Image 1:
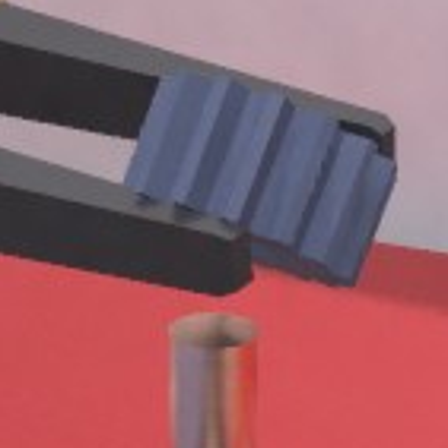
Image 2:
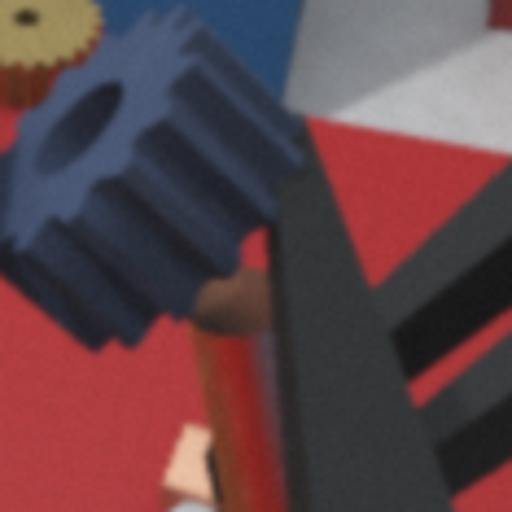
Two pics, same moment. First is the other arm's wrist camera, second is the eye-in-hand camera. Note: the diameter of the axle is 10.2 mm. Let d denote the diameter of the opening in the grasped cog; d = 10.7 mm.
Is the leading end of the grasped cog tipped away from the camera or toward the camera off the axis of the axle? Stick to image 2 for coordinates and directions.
Toward
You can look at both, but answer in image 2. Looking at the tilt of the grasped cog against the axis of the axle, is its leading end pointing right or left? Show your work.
Leading end at [182, 223]
10 mm back along its center line: [104, 152]
If it were straight, that would be at [163, 128]
The difference has a component of 62.6 px left
At about 11.61 px/mm, that's 62.6 / 11.61 = 5.4 mm
Its tail end leans asin(5.4 / 10) = 33° that way, so its leading end points right
Answer: Right
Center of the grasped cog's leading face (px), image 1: [236, 242]
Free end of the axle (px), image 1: [213, 330]
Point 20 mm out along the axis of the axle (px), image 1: [214, 153]
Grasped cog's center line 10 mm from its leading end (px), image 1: [269, 157]
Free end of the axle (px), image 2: [240, 301]
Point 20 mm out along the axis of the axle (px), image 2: [207, 116]
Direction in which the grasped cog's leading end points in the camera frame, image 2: [0.67, 0.64, 0.38]
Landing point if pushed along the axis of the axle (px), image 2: [198, 306]
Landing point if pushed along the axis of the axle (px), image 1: [235, 320]
